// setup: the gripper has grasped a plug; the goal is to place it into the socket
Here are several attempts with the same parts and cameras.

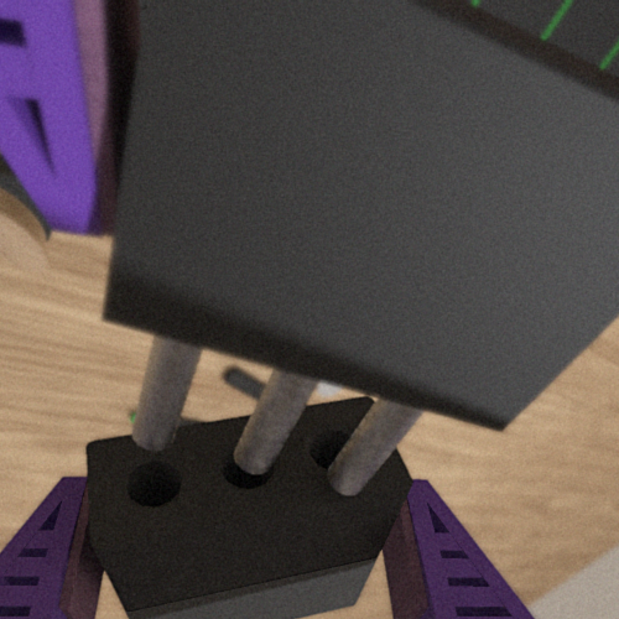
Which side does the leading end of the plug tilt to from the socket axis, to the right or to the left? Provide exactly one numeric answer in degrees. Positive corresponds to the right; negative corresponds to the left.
-17
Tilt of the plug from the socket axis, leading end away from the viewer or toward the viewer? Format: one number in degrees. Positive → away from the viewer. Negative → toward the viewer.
-4
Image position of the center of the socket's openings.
(247,463)
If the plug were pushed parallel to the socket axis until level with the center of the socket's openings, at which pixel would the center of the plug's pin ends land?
(252,478)

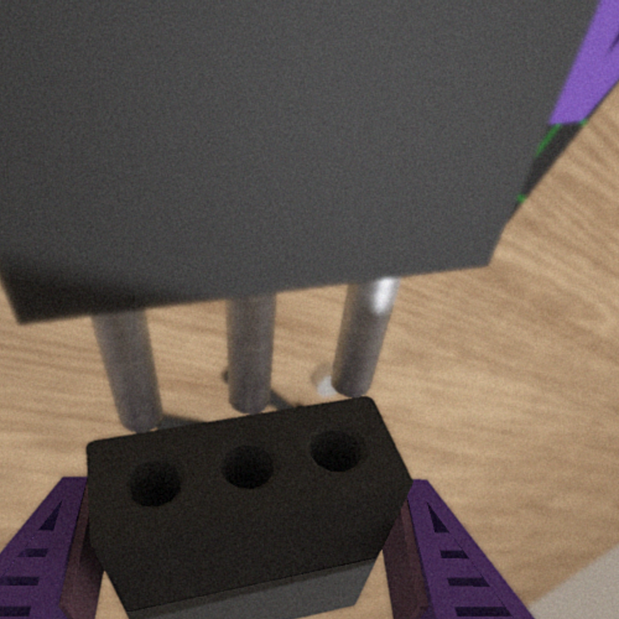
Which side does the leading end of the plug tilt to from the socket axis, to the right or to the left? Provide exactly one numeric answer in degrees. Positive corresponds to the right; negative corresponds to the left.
0
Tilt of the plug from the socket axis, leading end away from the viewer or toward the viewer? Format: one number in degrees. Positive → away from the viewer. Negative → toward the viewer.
0
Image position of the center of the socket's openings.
(247,463)
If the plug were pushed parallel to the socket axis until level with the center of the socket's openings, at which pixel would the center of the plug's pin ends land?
(248,458)

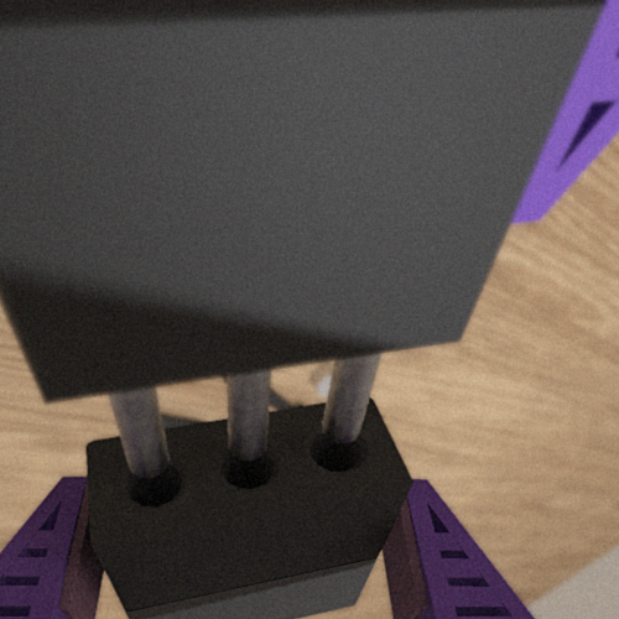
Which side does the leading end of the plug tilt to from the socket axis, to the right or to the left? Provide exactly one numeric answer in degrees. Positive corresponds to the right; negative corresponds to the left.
0
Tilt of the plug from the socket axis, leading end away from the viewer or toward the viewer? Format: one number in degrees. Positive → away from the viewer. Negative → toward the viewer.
0
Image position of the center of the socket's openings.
(247,463)
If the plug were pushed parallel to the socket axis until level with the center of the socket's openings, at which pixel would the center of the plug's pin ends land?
(247,463)

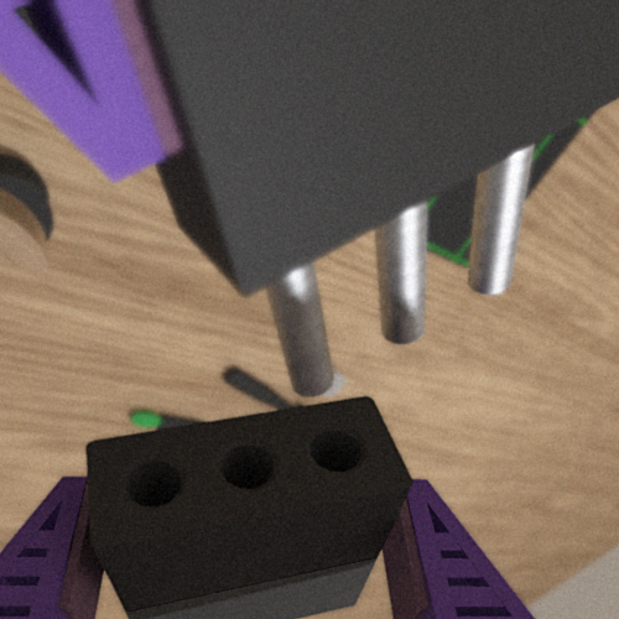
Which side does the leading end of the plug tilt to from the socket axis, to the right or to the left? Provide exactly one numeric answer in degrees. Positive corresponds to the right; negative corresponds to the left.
14
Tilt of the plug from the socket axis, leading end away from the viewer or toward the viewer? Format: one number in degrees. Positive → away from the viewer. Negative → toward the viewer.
3
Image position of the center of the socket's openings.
(247,463)
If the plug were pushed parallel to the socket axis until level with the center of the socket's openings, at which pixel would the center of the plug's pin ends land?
(373,422)

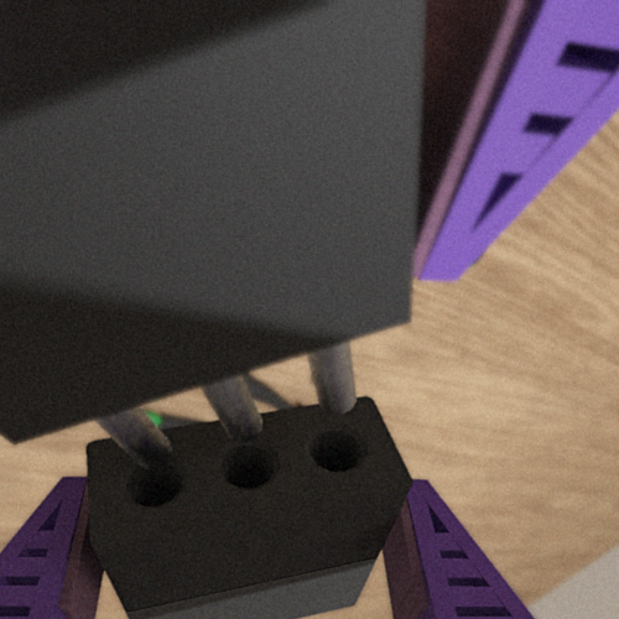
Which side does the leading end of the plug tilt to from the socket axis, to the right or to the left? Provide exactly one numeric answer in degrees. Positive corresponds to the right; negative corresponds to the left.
14
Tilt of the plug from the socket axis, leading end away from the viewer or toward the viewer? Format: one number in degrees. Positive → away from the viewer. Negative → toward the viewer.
10
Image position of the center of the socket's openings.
(247,463)
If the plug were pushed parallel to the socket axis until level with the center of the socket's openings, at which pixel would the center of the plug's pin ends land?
(244,446)

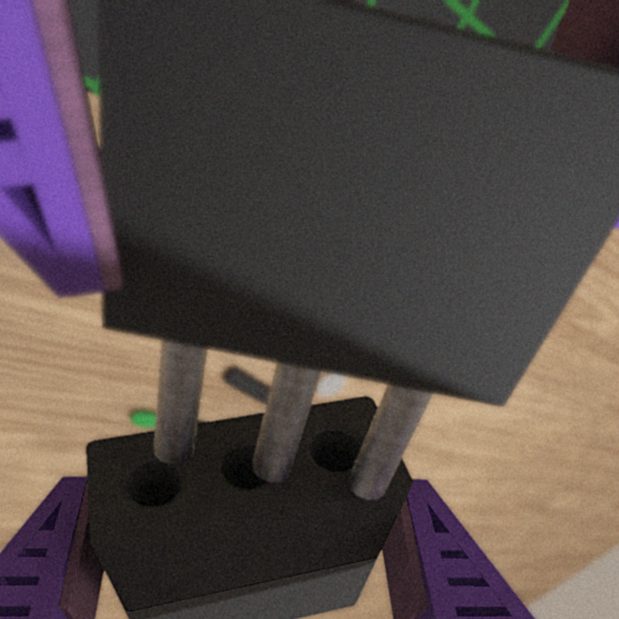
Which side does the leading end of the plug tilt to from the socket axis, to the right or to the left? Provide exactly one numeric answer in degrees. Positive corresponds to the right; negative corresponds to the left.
-8
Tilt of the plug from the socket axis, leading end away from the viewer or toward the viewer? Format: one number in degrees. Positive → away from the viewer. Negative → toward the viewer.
-11
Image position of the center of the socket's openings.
(247,463)
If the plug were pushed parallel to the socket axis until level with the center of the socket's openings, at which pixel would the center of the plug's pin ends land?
(270,478)

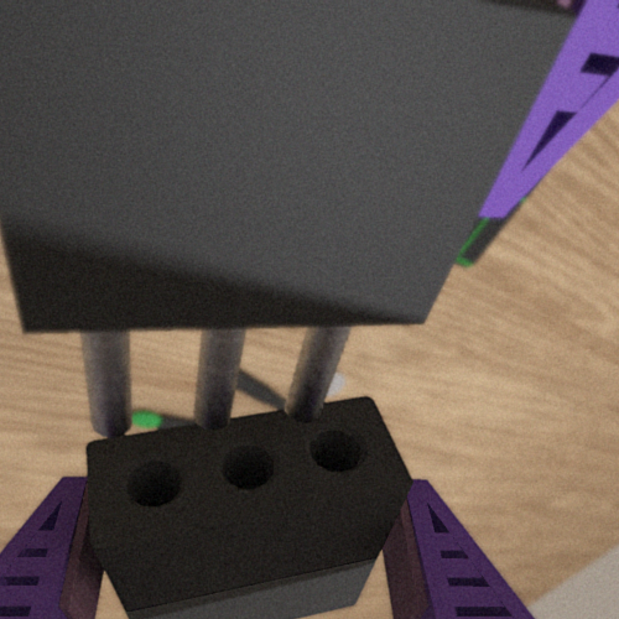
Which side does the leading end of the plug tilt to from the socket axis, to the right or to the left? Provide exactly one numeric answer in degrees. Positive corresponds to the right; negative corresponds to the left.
-8
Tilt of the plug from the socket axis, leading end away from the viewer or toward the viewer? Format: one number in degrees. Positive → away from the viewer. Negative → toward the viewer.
-2
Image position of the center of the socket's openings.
(247,463)
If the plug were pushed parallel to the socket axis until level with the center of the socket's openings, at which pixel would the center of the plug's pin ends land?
(213,440)

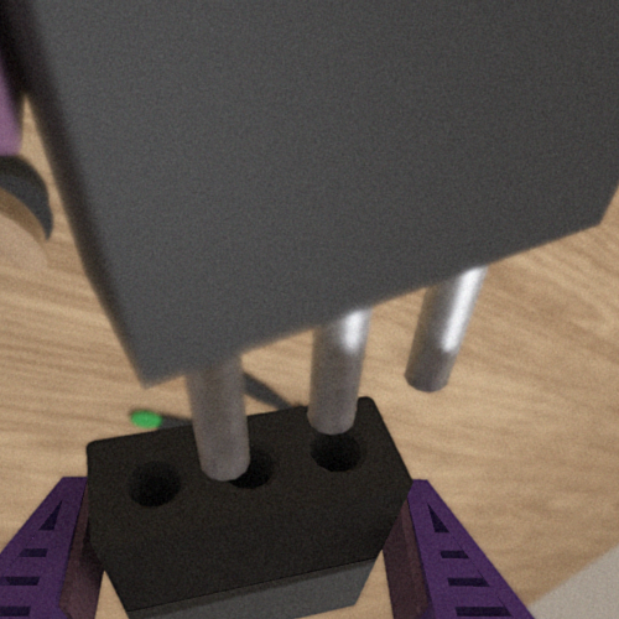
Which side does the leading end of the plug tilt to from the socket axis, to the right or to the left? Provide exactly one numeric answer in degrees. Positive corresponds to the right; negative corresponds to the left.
3
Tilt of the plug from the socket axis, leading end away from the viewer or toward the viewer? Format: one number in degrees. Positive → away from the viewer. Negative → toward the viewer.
0
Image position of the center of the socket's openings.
(247,463)
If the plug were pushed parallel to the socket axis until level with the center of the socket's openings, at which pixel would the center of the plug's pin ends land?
(315,490)
